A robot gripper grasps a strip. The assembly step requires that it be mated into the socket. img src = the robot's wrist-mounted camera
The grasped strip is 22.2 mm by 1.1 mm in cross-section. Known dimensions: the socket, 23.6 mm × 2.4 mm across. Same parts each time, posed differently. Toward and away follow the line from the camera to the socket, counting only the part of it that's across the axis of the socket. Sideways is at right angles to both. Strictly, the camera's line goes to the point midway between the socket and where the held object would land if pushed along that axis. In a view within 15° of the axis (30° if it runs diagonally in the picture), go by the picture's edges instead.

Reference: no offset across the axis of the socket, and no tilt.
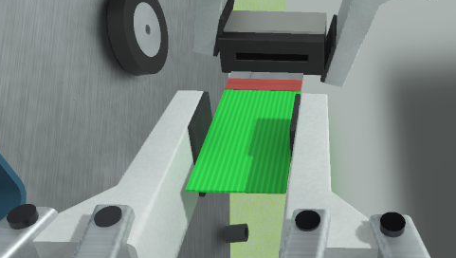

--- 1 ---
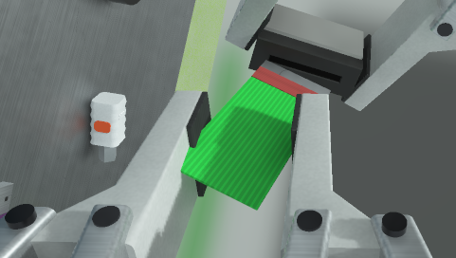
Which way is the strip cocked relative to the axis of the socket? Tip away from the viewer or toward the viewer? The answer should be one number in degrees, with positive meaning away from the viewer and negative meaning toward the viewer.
3
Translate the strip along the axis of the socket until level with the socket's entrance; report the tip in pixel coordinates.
(299,67)

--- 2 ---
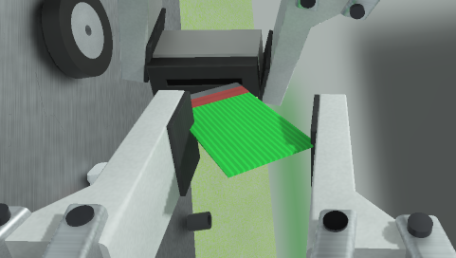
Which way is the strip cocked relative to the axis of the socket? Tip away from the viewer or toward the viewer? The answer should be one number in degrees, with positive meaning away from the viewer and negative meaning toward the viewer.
26
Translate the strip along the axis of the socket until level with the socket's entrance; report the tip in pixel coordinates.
(207,78)

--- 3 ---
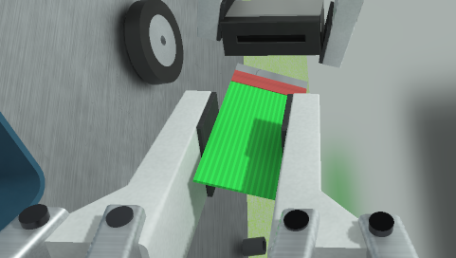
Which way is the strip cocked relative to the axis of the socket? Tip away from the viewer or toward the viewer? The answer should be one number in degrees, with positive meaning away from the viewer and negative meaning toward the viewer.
-3
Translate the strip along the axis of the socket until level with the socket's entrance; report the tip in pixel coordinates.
(282,45)

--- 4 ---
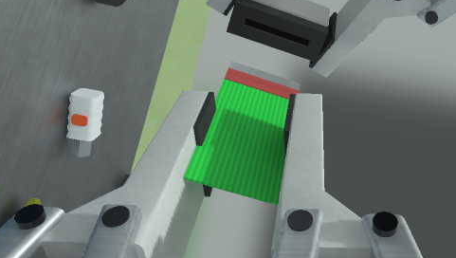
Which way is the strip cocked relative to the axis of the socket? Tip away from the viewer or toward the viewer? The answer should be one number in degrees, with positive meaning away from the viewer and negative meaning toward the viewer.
0
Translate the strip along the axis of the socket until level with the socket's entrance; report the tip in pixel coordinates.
(276,33)

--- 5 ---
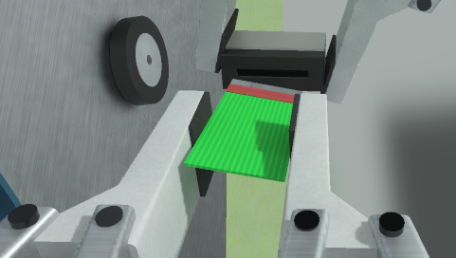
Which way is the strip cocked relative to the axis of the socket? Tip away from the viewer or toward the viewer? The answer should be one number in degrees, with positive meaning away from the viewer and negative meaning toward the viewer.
6
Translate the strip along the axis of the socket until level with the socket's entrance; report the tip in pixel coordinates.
(272,72)

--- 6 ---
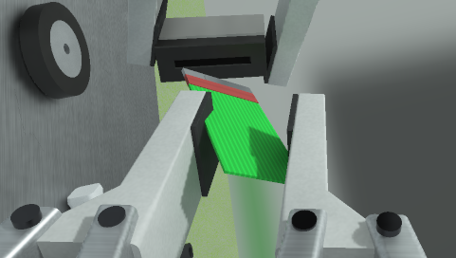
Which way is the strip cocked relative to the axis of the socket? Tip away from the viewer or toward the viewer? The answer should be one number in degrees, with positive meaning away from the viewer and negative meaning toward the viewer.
5
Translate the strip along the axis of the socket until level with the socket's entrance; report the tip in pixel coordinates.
(218,64)

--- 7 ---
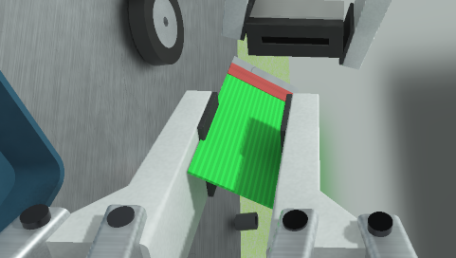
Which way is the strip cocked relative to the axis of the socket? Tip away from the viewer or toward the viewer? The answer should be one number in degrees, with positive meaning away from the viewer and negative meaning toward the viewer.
0
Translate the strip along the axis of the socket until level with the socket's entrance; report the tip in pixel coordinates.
(276,37)
